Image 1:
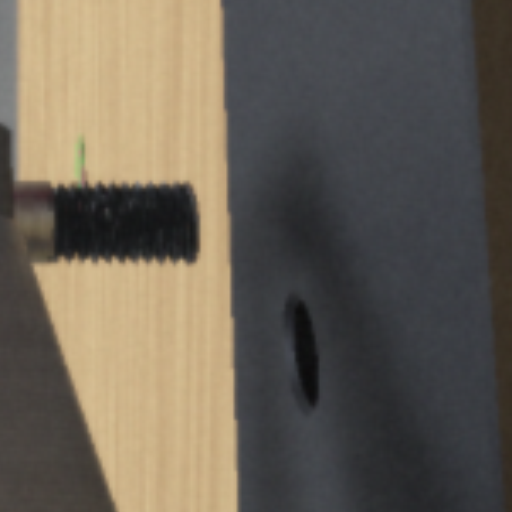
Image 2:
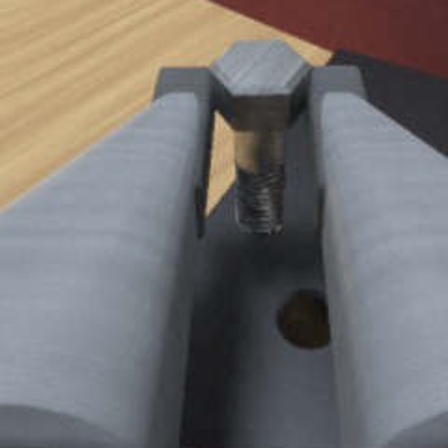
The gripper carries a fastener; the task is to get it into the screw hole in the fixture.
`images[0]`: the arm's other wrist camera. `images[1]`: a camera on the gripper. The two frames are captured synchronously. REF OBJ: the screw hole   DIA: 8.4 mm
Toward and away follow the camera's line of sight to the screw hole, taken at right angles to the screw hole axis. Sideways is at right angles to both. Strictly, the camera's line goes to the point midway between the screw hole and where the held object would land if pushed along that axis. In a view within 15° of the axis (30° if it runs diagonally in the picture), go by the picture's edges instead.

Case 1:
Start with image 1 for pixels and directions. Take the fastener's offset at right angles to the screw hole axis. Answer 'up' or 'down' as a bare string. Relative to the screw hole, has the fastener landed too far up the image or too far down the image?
up
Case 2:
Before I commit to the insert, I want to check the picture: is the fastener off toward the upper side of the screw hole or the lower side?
It's off toward the upper side in the picture.
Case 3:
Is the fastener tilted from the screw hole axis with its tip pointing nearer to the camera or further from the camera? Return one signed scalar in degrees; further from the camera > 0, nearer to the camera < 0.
0
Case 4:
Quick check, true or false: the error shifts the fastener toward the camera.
False
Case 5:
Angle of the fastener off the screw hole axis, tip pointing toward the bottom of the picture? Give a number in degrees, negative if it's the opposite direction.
0
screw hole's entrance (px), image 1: (300, 352)
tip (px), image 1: (192, 222)
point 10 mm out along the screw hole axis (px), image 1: (183, 352)
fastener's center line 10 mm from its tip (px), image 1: (90, 222)
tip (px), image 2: (260, 218)
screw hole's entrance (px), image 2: (308, 317)
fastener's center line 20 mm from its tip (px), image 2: (260, 123)
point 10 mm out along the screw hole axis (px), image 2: (310, 275)
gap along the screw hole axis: 6 mm
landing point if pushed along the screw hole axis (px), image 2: (260, 243)
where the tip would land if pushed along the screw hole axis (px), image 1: (255, 222)
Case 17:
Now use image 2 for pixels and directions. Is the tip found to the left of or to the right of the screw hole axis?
left
